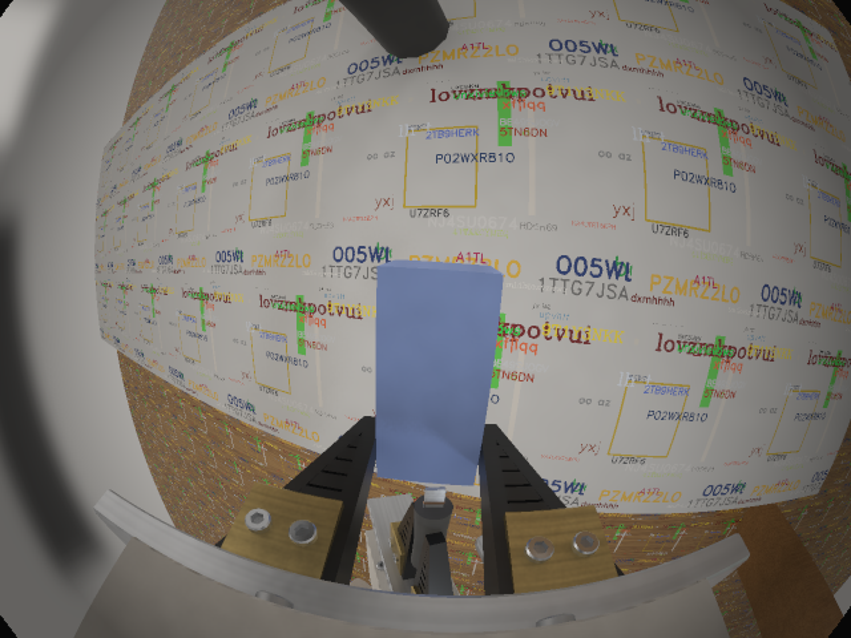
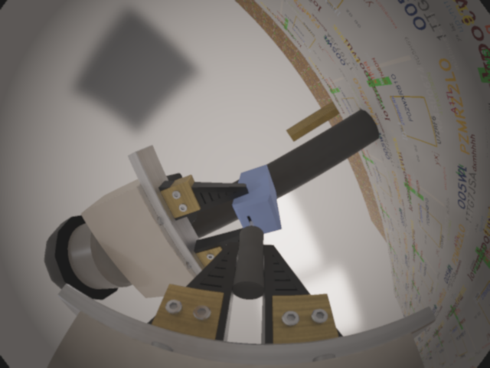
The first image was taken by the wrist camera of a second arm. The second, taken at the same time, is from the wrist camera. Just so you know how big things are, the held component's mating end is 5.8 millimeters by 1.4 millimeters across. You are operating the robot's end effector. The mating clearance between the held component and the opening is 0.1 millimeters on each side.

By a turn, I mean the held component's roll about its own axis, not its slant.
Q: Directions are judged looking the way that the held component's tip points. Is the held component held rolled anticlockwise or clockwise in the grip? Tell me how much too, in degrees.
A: Anticlockwise, 14°

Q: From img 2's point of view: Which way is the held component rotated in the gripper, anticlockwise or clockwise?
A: Anticlockwise

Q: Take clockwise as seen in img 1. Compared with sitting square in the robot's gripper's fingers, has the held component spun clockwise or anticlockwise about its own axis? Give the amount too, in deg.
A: Clockwise, 14°

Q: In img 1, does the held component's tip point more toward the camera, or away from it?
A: Toward
